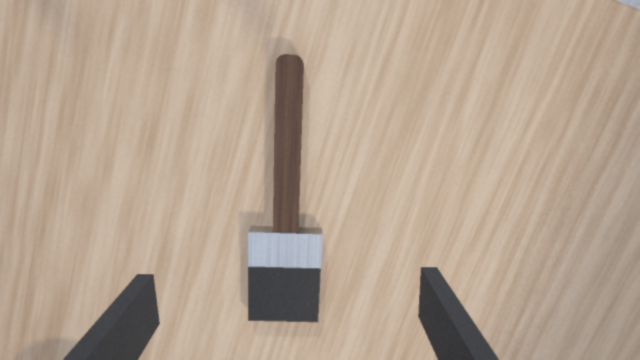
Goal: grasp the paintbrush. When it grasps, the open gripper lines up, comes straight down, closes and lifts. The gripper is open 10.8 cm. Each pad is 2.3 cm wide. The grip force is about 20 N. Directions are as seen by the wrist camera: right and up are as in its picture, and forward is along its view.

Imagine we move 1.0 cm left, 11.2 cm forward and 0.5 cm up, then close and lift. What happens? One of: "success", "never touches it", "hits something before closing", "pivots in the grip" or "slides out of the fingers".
never touches it

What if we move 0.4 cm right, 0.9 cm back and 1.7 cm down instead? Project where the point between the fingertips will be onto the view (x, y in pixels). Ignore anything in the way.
(296, 346)

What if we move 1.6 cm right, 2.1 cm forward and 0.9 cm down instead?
(327, 302)

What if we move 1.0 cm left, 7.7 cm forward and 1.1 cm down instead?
(281, 276)

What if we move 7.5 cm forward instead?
(298, 259)
